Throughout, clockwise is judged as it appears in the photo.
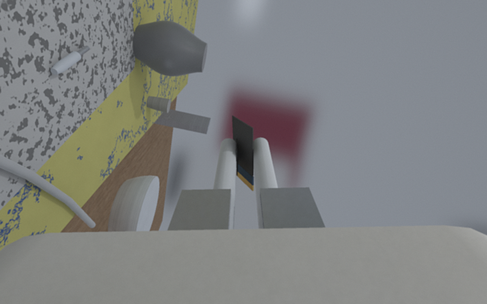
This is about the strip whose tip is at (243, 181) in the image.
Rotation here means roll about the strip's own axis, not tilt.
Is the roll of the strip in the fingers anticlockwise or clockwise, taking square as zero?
Anticlockwise
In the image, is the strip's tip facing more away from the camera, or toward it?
Away
